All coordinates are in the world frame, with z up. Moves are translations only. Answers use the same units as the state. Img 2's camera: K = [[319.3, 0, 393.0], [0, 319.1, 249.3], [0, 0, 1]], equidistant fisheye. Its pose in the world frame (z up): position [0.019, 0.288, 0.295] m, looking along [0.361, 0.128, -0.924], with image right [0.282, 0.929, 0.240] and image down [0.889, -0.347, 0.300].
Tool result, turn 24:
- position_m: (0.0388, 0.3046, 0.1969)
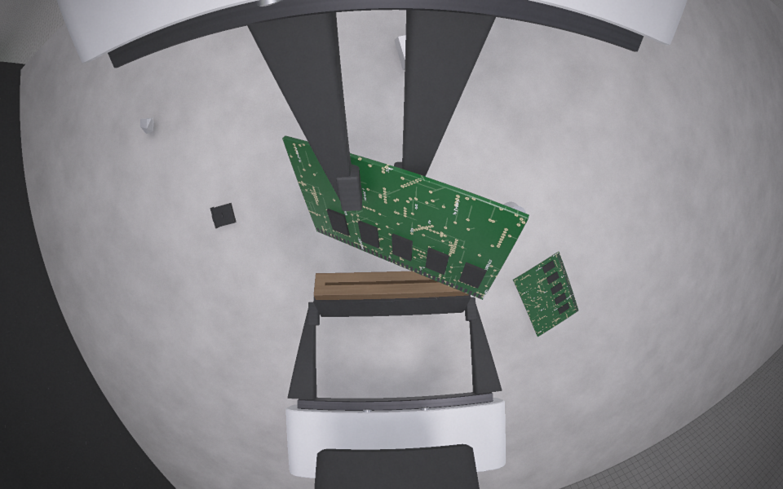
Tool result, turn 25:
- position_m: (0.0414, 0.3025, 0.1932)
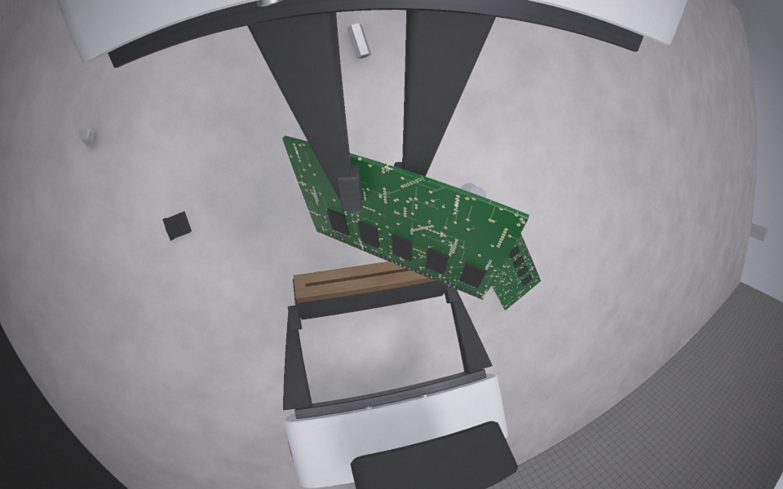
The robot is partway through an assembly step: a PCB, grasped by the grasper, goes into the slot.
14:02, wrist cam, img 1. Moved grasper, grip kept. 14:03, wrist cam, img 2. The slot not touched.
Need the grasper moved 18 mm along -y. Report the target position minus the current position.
(0.0000, -0.0180, 0.0000)
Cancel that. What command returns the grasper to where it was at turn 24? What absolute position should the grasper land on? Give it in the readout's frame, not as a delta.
(0.0388, 0.3046, 0.1969)
